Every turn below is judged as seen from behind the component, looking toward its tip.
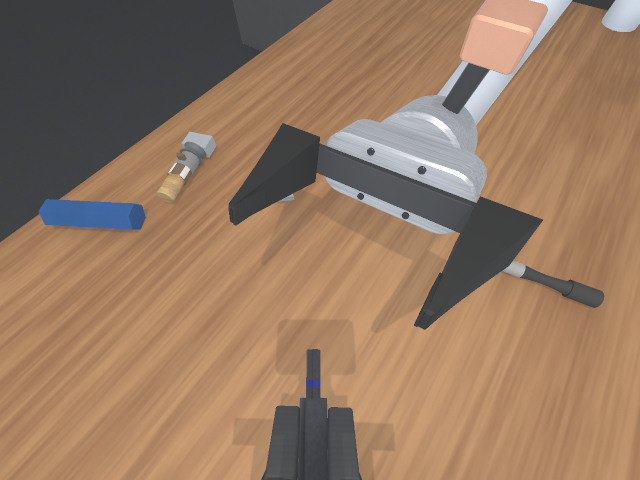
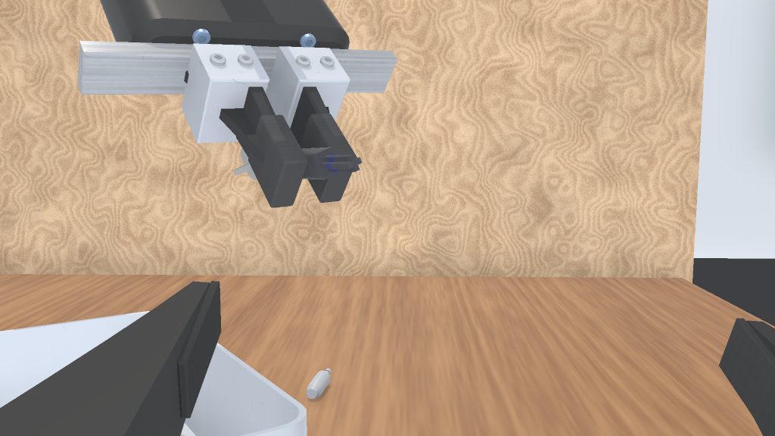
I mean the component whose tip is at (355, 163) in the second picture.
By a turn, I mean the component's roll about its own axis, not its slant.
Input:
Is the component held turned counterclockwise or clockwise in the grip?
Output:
Clockwise
